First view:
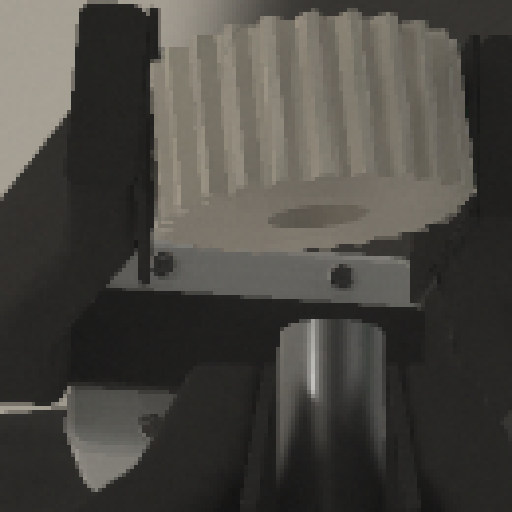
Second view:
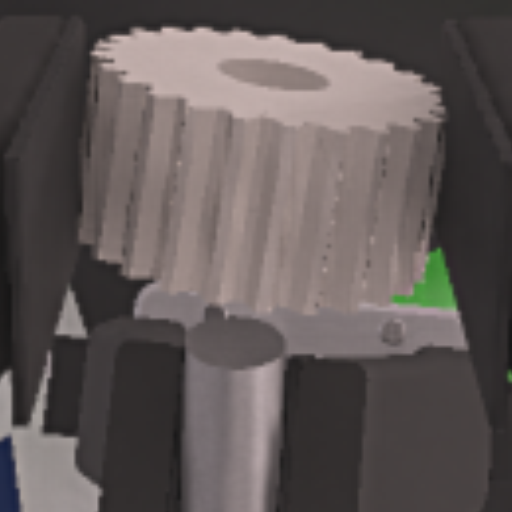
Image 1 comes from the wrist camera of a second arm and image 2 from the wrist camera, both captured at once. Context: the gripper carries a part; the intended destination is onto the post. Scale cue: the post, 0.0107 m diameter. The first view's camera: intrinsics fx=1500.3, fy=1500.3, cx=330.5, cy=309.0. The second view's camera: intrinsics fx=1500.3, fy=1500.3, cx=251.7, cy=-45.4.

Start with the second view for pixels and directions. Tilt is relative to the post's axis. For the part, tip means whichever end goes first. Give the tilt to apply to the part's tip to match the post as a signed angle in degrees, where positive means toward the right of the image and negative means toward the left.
+6°

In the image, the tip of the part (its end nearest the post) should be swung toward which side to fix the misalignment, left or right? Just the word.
right

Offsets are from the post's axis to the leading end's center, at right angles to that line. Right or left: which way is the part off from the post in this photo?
It's off to the right.

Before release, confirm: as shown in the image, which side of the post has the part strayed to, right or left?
Right

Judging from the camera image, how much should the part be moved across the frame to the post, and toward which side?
0.8 mm toward the left

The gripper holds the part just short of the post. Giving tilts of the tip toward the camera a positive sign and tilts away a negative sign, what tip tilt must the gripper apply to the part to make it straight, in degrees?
-7°

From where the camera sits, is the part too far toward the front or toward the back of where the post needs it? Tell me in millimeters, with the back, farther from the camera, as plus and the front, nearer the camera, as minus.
-6.6 mm

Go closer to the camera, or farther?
Farther.
